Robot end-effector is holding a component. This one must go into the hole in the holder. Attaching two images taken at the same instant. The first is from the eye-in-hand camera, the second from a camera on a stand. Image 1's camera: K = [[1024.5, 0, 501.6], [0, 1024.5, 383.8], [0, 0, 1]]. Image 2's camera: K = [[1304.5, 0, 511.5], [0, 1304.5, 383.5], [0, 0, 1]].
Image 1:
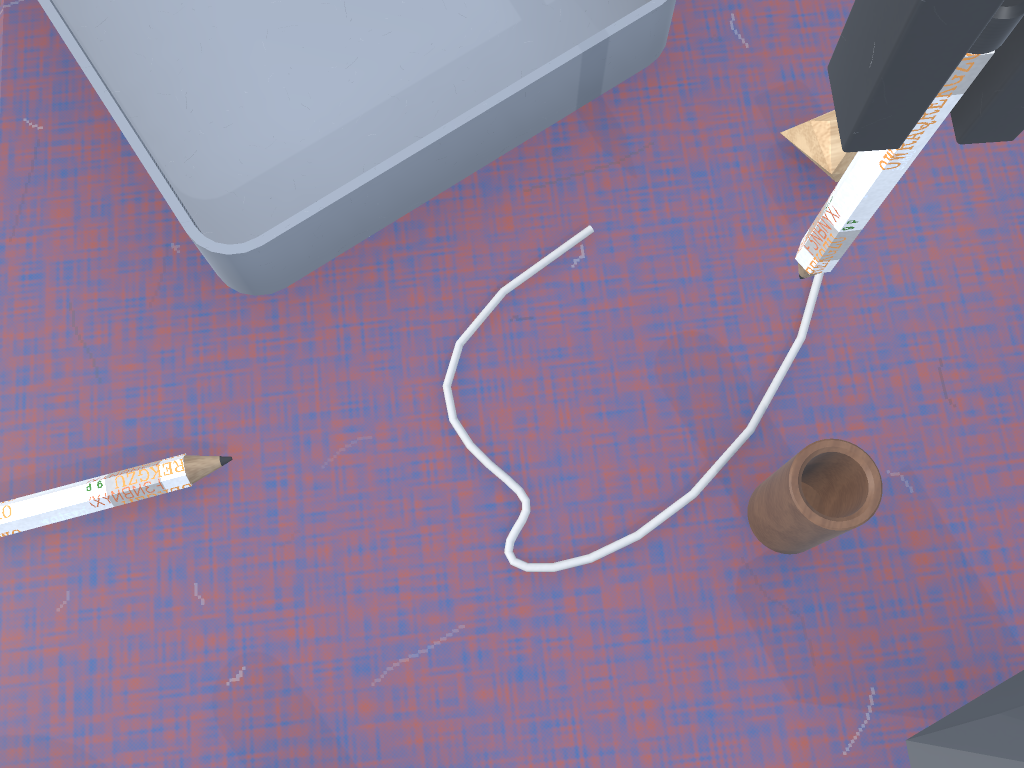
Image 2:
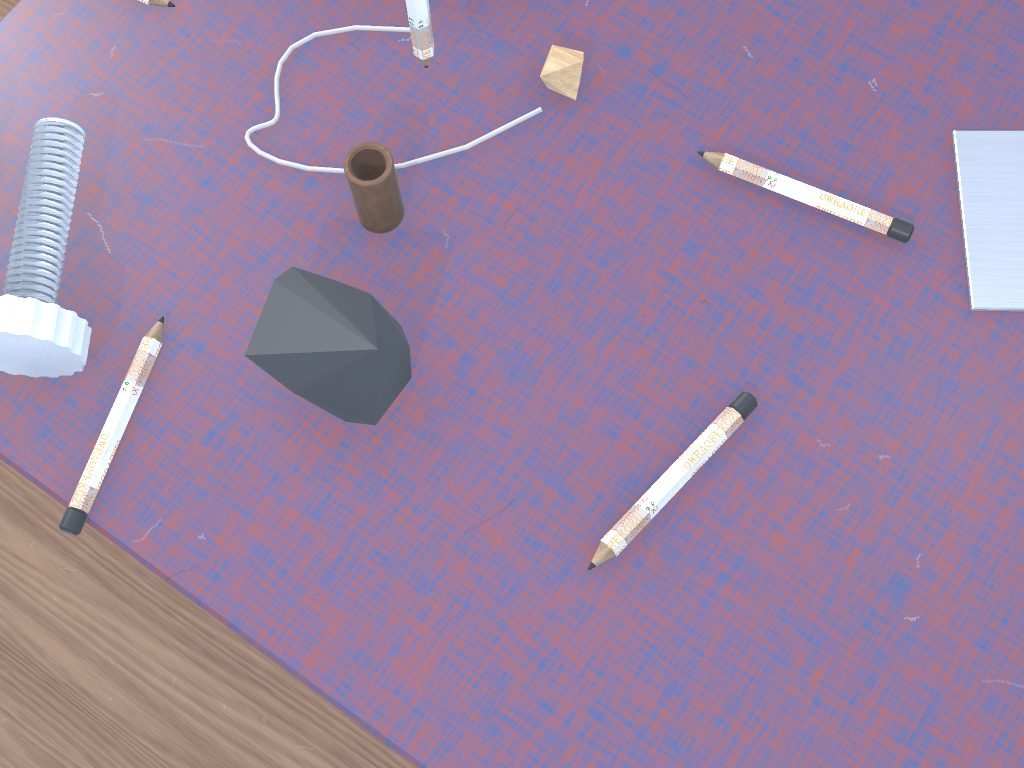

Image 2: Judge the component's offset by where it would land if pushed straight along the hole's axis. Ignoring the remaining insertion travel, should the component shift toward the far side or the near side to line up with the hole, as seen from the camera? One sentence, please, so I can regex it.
It should shift toward the near side.

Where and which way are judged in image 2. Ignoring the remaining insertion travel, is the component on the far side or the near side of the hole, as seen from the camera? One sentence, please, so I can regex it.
It is on the far side.

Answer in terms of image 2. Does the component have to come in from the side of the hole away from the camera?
Yes

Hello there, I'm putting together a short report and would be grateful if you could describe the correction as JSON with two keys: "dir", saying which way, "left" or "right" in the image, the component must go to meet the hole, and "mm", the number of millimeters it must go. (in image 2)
{"dir": "left", "mm": 29}

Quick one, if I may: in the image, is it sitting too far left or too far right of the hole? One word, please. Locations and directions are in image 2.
right

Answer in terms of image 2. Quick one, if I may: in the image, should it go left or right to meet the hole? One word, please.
left
